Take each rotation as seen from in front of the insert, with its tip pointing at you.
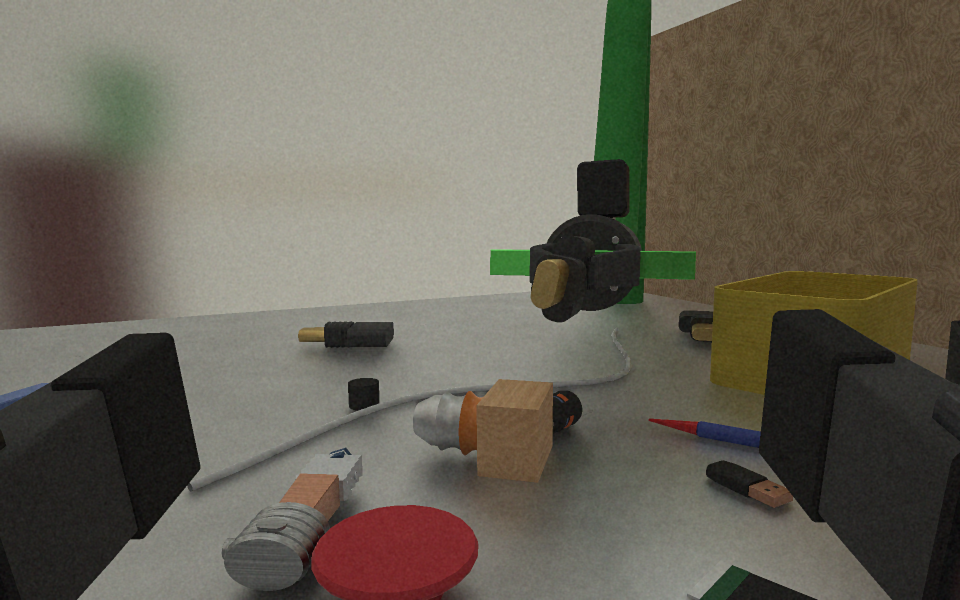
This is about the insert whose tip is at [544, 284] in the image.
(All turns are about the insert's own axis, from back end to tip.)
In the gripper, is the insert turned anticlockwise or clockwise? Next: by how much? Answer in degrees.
Clockwise, 12°
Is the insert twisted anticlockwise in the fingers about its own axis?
No
